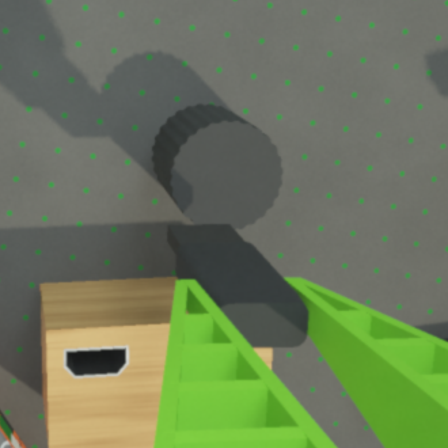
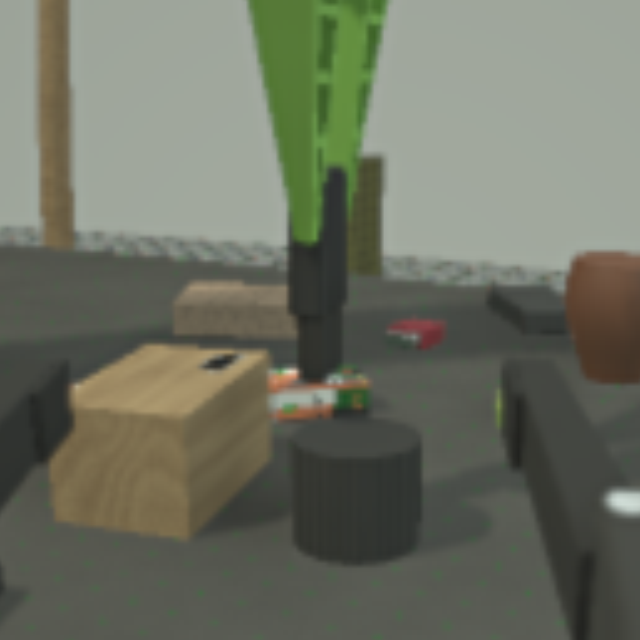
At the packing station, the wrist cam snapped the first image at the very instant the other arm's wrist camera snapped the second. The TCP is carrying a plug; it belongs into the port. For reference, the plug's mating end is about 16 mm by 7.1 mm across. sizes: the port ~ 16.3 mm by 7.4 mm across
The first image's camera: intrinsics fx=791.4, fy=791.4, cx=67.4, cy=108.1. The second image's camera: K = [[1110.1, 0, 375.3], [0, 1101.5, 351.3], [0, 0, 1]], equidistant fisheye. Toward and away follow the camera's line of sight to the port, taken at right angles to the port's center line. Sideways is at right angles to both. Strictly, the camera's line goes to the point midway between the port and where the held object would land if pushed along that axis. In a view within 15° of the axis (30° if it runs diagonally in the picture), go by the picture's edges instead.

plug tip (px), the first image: (197, 237)
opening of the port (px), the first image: (96, 362)
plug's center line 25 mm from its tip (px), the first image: (225, 274)
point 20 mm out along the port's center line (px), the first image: (106, 402)
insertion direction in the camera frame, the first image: [-0.08, -0.18, 0.98]
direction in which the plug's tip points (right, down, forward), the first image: [-0.08, -0.18, 0.98]
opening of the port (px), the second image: (219, 362)
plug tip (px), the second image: (318, 374)
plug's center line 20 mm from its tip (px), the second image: (318, 294)
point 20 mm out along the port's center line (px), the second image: (217, 291)
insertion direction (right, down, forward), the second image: [-0.01, 0.97, 0.25]
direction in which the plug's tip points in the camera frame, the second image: [-0.01, 0.97, 0.25]
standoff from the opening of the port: 6.1 mm
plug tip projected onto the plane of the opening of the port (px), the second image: (318, 398)
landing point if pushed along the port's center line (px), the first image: (192, 229)

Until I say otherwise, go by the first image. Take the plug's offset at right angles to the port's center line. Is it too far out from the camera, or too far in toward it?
Too far in toward the camera, 23.6 mm.

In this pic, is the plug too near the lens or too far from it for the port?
Too near

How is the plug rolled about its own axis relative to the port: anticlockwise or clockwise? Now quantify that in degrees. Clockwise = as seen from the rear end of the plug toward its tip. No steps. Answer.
1.8 degrees clockwise

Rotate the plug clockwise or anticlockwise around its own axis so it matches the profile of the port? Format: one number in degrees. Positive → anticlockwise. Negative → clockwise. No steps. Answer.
1.8

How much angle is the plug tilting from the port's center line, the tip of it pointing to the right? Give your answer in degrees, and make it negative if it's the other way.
0.0

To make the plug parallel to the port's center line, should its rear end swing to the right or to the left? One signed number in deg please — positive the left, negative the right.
0.0
